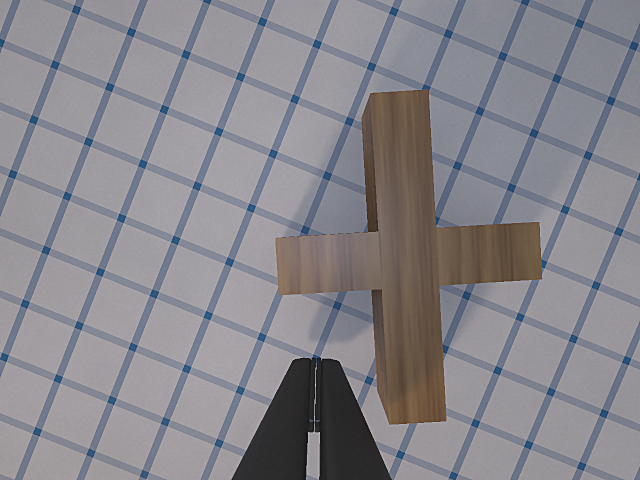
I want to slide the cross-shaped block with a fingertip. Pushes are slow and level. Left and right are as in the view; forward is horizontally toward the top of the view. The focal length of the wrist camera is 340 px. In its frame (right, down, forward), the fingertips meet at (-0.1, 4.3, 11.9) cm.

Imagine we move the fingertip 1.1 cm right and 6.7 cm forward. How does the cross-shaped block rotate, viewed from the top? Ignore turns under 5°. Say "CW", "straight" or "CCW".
CW

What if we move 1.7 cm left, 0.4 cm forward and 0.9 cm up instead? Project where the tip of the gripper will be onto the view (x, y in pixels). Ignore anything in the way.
(262, 362)

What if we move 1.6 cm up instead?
(315, 383)
